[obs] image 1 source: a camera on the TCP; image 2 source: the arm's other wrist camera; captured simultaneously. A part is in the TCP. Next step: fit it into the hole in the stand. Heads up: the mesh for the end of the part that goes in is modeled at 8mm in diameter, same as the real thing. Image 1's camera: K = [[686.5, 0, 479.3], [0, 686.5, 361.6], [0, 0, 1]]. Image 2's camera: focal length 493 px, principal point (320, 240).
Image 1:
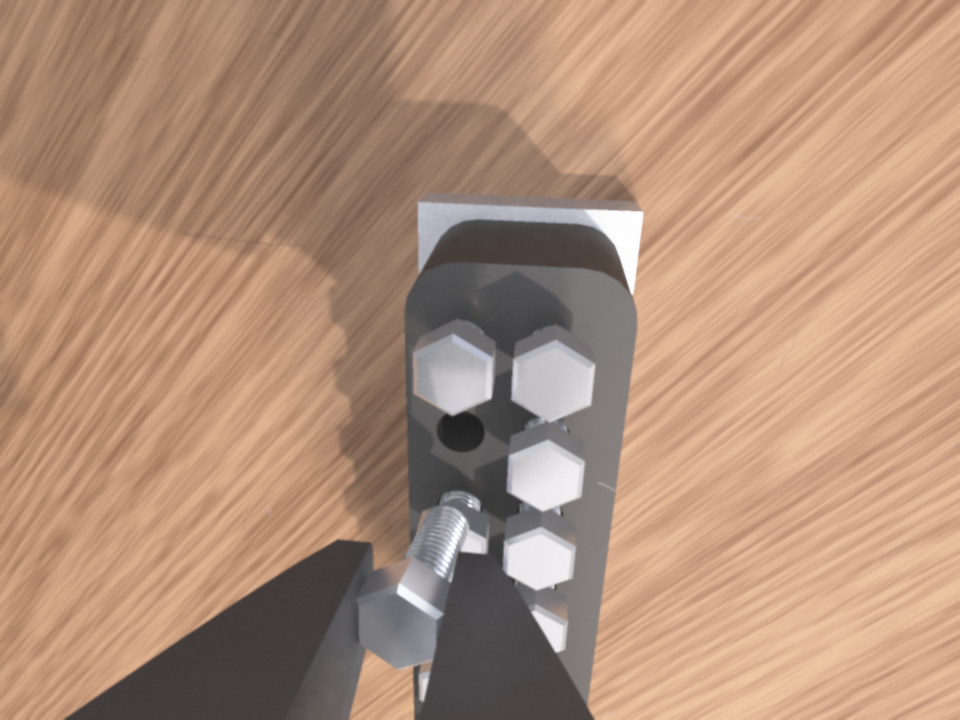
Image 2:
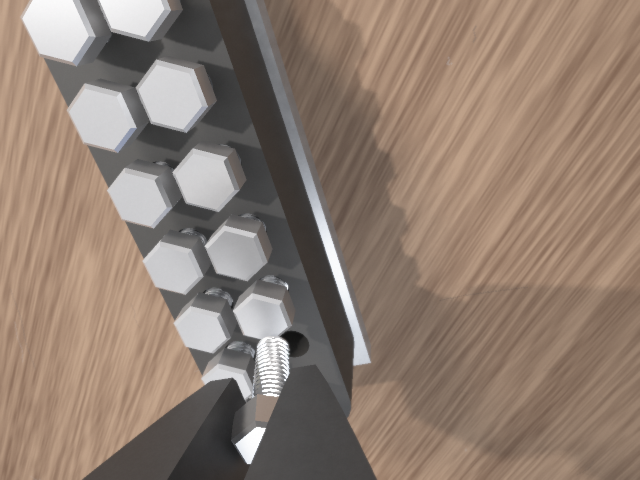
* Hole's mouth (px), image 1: (460, 431)
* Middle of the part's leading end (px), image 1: (447, 525)
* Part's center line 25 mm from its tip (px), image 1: (402, 619)
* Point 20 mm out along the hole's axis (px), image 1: (445, 496)
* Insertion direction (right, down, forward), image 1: [0.10, -0.42, 0.90]
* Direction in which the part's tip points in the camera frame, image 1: [0.20, -0.30, 0.93]
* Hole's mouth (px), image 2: (292, 344)
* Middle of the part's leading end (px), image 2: (273, 347)
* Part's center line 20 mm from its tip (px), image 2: (269, 415)
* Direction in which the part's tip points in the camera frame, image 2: [-0.05, -0.51, 0.86]
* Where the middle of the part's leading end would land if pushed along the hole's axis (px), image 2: (282, 313)
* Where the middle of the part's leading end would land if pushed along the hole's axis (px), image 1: (457, 477)
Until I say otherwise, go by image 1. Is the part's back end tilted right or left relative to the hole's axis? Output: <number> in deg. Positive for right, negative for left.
-7
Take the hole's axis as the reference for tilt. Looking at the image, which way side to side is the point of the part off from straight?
Right
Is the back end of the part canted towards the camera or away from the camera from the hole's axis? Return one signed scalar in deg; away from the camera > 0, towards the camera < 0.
-6
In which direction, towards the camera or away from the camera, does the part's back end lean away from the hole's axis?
Towards
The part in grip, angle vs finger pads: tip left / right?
Right
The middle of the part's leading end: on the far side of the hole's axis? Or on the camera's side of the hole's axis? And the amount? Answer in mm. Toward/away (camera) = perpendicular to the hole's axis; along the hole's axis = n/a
Far side, 10.2 mm
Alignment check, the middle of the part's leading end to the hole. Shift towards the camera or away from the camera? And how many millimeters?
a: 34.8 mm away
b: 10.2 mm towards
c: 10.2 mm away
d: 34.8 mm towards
b
